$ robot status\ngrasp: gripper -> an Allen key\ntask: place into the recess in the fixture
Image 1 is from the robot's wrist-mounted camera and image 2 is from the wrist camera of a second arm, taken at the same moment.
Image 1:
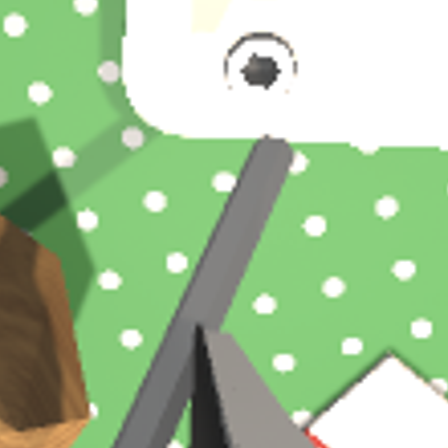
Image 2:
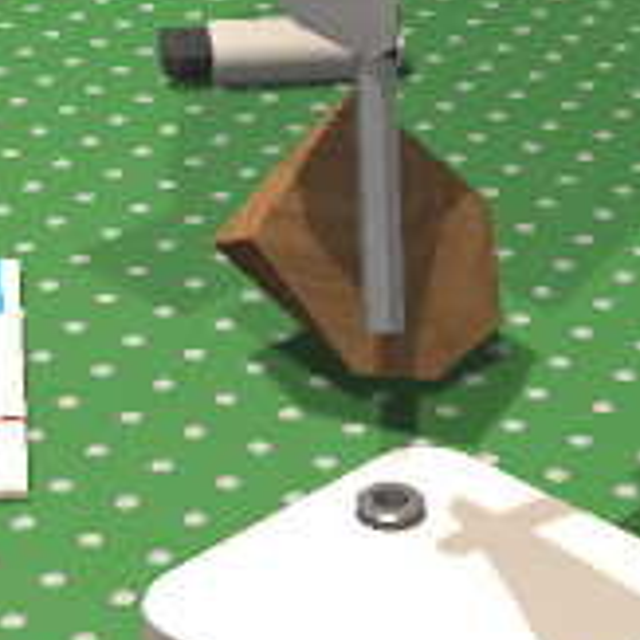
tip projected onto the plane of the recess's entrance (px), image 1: (266, 77)
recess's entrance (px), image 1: (260, 71)
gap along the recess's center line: 23 mm
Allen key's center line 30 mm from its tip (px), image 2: (374, 71)
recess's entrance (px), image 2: (390, 498)
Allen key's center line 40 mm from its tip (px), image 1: (151, 423)
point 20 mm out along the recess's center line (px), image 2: (392, 356)
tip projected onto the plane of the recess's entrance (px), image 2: (381, 498)
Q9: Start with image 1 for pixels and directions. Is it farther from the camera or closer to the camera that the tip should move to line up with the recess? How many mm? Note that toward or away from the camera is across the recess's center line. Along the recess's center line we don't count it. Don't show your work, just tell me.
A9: closer, 1 mm
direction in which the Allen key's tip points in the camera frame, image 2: [0.03, 0.97, 0.22]
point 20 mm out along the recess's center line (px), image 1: (266, 131)
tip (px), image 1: (274, 148)
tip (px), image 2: (383, 333)
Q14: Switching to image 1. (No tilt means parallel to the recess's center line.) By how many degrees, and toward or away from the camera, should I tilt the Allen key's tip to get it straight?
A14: 18 degrees, away from the camera.
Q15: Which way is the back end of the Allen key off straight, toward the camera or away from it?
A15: Away from the camera, by 18°.
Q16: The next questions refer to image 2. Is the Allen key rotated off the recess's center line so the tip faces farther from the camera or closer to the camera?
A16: closer
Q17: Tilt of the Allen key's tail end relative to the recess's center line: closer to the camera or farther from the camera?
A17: farther
